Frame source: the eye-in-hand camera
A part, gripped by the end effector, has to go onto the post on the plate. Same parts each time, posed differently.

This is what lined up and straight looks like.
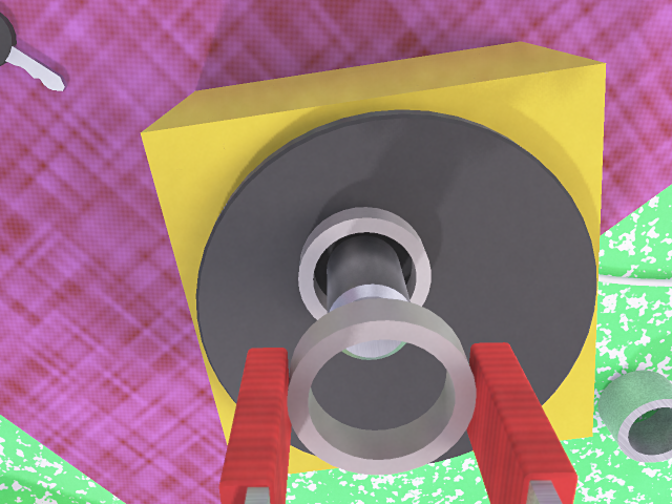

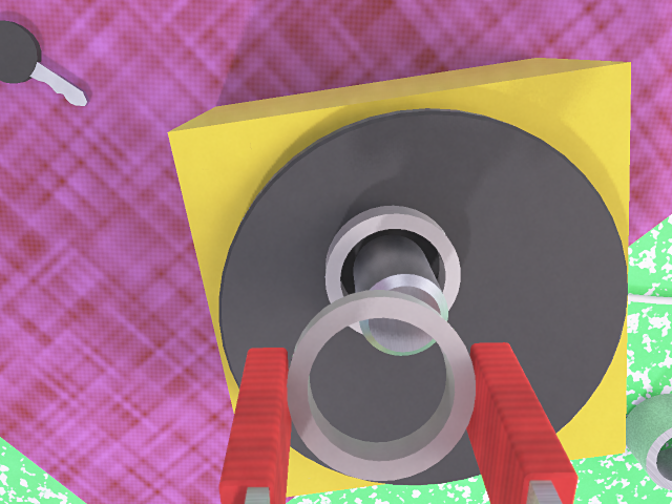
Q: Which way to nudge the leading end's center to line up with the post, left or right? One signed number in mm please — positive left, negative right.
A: -8.0
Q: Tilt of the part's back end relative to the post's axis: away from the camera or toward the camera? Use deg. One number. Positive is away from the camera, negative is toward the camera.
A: -13
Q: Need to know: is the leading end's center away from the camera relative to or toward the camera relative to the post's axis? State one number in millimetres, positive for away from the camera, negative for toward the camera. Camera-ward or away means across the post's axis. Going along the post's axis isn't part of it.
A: 3.6

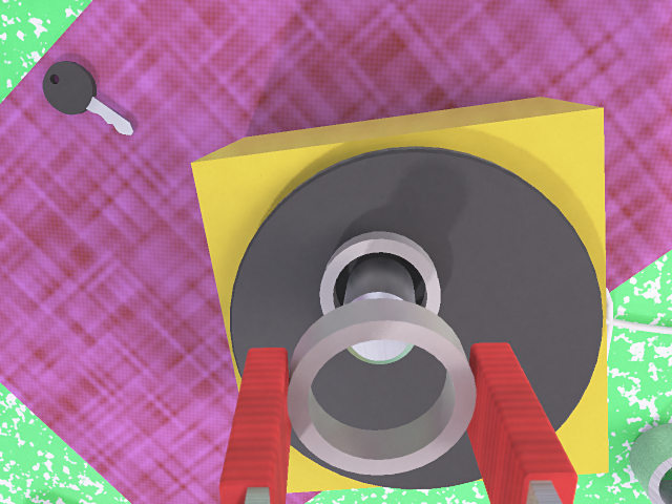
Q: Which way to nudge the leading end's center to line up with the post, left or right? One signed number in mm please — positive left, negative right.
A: 0.1
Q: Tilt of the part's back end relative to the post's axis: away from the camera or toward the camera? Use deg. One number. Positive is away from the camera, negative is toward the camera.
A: 7
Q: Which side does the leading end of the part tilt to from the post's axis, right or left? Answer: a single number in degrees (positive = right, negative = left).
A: -6
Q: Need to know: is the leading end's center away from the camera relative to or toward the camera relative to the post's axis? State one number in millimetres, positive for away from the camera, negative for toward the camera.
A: -5.1

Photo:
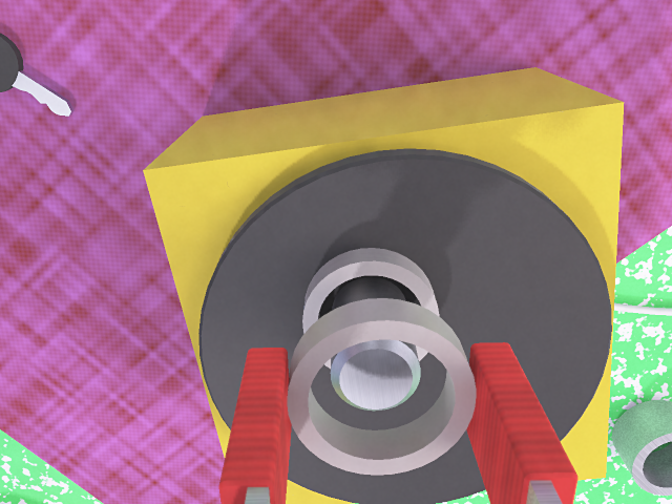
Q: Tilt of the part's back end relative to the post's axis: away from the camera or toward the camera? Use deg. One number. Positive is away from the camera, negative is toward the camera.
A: 0
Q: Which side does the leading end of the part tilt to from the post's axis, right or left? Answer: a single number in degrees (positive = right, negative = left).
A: -1
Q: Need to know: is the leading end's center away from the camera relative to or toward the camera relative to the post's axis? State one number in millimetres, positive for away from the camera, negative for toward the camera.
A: -8.2

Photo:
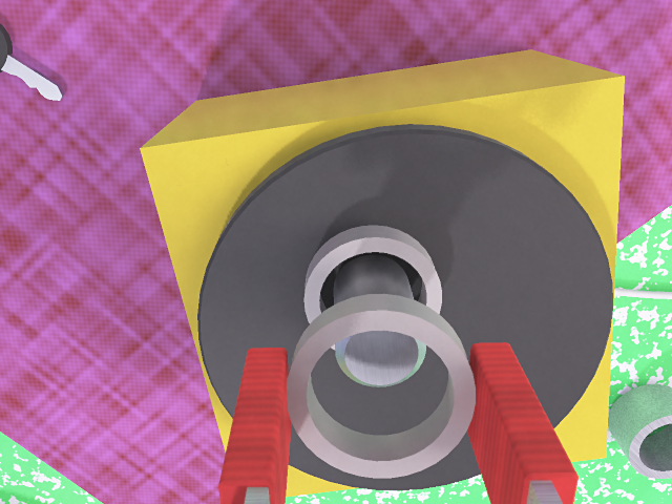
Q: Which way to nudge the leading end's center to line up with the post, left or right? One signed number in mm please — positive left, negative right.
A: -1.1
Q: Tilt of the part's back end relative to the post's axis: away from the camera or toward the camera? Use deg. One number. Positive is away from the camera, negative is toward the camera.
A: -7
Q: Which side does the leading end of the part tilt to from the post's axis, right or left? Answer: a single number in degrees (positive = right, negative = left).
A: 3
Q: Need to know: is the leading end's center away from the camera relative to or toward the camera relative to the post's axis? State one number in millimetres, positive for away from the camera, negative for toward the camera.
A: -2.2
